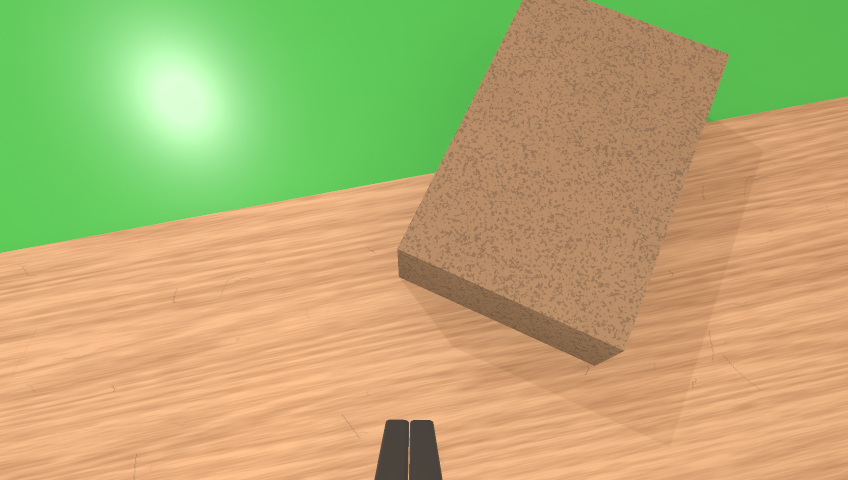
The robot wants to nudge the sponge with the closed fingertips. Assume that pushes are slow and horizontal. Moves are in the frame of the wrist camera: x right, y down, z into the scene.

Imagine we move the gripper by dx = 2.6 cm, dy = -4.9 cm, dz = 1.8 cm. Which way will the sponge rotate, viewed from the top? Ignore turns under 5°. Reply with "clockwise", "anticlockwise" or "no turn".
no turn

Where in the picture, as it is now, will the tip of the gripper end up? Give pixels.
(506, 256)
